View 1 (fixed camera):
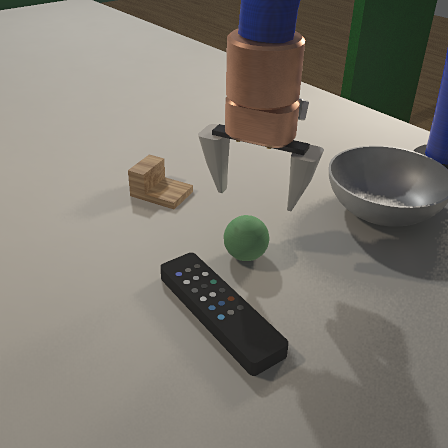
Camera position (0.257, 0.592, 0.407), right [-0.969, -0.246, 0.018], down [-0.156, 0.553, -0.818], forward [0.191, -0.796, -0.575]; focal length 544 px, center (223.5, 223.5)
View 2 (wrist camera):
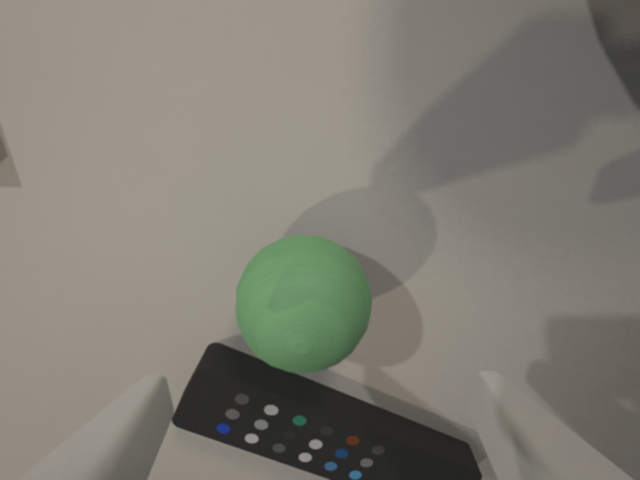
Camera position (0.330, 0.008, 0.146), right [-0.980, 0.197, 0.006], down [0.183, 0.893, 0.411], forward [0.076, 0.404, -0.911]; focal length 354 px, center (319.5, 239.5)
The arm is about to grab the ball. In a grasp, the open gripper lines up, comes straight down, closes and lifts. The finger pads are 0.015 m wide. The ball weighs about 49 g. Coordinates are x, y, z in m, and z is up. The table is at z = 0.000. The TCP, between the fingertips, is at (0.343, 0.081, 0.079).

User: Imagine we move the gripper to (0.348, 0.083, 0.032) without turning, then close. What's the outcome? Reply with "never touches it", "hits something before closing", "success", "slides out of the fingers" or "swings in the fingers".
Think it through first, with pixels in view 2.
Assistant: Open fingertips: (208, 302) and (411, 300)
Their height above the table: 0.032 m
Way in: clear.
The fingers overlap it by 0.022 m from their tips.
Width at the pads: 0.052 m
Once gripped, the pads press on it about 10° from head-on.
Weight: about 49 g
Center of mass: (303, 301), 0.004 m horizontally from the middle of where it's gripped
The pads can hold that.
Answer: success

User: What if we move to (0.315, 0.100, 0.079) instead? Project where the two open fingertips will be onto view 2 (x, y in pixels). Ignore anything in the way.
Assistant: (293, 428) and (576, 425)

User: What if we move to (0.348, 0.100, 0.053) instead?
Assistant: (206, 377) and (430, 374)
